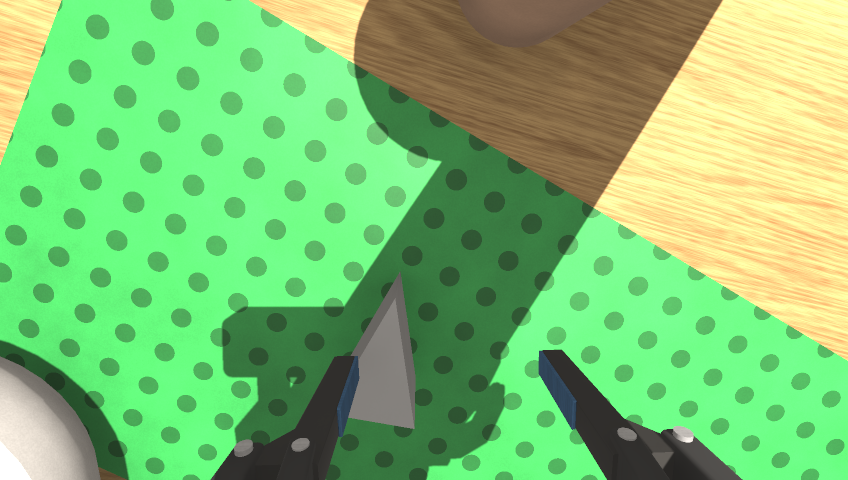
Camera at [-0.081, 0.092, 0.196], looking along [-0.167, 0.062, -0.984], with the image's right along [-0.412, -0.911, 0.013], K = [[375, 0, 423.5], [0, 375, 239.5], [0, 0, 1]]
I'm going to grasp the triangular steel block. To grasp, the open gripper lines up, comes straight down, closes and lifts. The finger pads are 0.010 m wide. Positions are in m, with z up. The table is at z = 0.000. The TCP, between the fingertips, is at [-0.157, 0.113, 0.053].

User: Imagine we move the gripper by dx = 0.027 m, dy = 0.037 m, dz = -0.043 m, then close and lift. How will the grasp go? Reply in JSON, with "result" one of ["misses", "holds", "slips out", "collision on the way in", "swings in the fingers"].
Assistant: {"result": "holds"}

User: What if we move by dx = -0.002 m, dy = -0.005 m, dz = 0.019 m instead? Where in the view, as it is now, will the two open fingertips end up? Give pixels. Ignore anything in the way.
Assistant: [365, 394] and [569, 388]

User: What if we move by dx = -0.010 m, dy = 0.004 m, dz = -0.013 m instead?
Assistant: [364, 374] and [529, 369]
